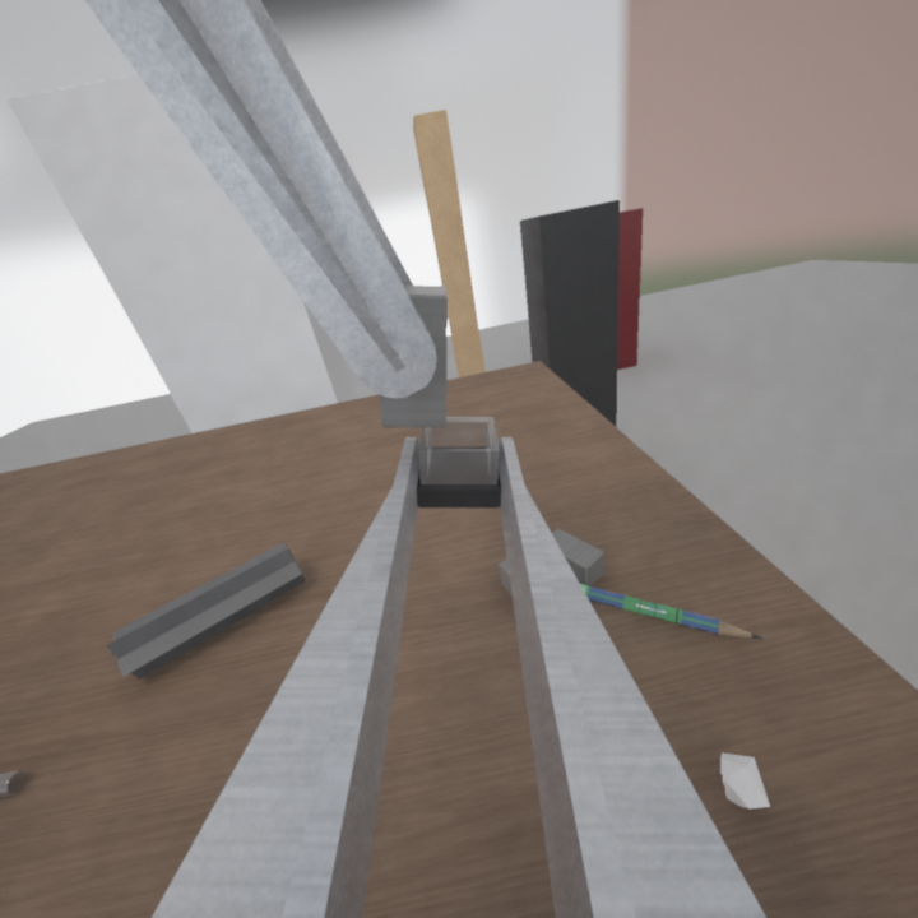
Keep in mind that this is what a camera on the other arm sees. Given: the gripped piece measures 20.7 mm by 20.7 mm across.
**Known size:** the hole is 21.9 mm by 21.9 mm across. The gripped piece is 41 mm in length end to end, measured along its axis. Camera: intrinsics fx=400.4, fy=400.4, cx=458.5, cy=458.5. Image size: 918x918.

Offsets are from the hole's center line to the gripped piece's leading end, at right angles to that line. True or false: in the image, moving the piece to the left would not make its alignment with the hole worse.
False
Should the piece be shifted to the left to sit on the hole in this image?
No
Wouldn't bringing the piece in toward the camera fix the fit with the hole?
No
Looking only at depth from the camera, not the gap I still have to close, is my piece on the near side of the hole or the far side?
It's on the near side.
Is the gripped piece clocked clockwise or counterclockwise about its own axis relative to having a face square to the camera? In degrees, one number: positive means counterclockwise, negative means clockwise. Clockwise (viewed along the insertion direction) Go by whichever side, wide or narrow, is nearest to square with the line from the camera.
-3.4
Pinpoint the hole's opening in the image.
(459, 432)
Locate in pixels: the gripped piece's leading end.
(415, 415)
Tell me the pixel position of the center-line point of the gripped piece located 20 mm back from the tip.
(413, 358)
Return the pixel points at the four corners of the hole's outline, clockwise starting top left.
(430, 419), (487, 419), (491, 447), (426, 447)
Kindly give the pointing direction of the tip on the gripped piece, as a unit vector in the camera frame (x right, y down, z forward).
[-0.02, 0.86, 0.51]
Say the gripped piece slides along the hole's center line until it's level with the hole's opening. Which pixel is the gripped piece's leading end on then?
(417, 436)
